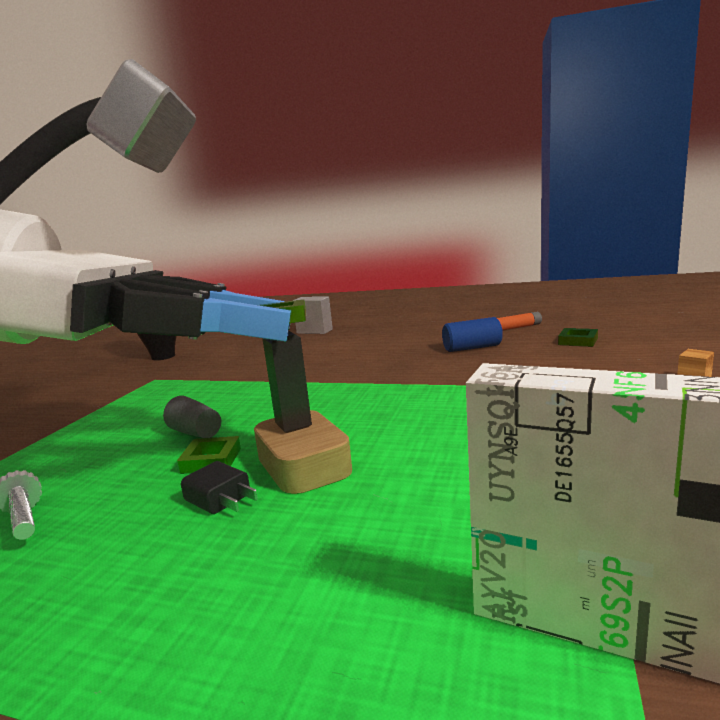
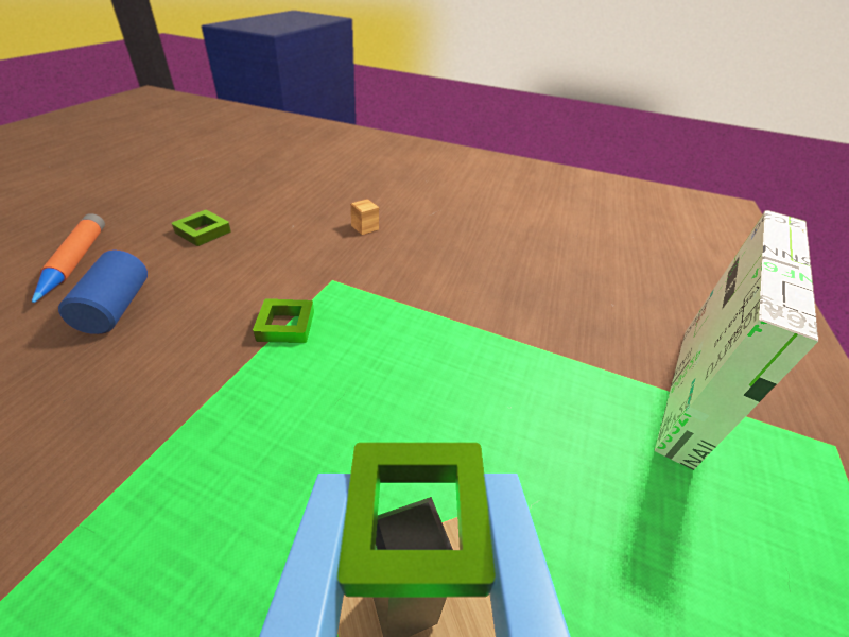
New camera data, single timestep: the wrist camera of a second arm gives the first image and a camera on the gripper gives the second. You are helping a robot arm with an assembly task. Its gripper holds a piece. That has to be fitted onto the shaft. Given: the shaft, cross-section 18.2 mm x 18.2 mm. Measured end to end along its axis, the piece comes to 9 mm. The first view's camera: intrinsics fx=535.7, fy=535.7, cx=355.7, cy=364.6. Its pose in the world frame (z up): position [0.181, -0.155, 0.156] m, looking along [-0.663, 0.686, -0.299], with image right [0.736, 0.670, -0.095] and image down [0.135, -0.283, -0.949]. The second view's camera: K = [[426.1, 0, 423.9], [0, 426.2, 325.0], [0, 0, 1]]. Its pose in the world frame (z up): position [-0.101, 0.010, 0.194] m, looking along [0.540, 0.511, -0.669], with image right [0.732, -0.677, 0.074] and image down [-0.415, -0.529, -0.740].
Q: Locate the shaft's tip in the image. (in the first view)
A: (280, 334)
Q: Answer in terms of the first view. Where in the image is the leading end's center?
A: (279, 320)
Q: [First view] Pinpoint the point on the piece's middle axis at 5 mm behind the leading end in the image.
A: (278, 312)
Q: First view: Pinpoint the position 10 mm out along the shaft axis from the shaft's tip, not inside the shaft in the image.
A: (278, 318)
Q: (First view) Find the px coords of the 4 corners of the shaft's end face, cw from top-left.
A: (265, 334), (288, 330), (295, 334), (273, 339)
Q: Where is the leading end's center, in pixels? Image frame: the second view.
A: (417, 521)
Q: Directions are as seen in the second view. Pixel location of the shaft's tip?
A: (412, 536)
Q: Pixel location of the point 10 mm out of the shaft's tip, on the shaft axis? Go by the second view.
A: (414, 519)
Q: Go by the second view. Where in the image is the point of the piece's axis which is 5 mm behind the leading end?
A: (417, 512)
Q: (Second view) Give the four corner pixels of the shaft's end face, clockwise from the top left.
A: (377, 519), (428, 502), (449, 554), (394, 576)
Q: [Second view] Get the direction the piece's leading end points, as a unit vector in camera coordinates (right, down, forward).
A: [0.00, 0.73, 0.68]
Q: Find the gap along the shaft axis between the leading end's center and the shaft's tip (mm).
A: 8.5 mm
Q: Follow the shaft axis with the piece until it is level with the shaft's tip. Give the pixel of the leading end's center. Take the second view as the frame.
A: (415, 535)
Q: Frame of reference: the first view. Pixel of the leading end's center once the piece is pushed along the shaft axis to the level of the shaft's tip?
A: (281, 334)
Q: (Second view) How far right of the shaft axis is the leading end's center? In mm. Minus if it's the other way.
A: 0.7
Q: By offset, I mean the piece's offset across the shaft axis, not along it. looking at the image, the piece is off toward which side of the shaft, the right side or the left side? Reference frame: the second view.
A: the right side
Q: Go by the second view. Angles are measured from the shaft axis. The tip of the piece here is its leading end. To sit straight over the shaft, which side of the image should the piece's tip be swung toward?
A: Left
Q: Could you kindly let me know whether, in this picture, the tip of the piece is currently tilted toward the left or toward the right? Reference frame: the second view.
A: The tip is tilted toward the right.
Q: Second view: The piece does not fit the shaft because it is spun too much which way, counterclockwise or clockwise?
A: clockwise
